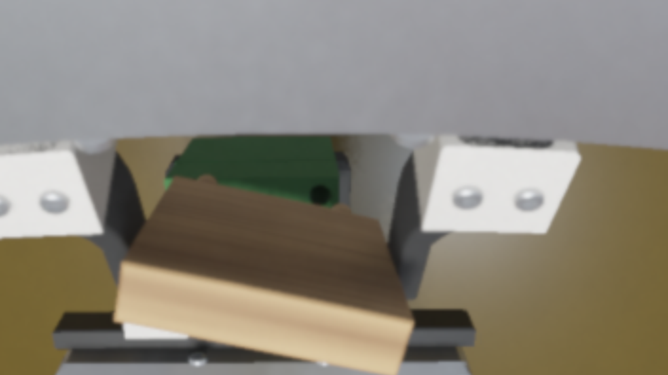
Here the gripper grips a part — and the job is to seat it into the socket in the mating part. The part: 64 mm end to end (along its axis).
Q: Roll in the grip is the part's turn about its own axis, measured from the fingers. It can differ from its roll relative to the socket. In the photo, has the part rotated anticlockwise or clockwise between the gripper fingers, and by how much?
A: It has rotated 13° clockwise between the fingers.
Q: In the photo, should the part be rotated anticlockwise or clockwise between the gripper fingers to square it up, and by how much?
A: It should be rotated 13° anticlockwise between the fingers.
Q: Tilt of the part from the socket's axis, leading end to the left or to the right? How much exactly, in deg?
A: 0°
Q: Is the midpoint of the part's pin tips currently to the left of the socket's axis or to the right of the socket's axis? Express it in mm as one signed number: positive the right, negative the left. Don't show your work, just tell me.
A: 4.8
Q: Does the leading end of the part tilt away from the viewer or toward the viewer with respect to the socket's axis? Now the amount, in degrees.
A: 0°
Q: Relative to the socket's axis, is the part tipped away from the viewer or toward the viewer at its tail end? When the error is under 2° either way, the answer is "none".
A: none
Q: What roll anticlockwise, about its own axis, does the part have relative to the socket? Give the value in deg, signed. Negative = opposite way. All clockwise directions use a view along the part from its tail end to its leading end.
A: -13
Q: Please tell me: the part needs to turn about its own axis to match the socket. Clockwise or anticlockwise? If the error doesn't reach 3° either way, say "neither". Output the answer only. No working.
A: anticlockwise
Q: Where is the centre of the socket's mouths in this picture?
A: [252, 196]
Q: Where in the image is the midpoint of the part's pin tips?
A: [274, 198]
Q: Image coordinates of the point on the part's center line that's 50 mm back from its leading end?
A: [266, 283]
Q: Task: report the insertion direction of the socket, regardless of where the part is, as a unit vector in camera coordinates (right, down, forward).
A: [-0.01, -0.46, 0.89]
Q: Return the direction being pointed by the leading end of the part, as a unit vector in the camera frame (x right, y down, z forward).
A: [-0.01, -0.46, 0.89]
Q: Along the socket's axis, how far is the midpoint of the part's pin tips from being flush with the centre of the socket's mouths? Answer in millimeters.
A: 1.5 mm
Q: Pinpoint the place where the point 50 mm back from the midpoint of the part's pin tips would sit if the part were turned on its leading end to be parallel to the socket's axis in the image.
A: [266, 283]
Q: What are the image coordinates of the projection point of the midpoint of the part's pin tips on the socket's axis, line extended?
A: [251, 198]
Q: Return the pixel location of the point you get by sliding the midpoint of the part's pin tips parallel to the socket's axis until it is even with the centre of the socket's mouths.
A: [274, 196]
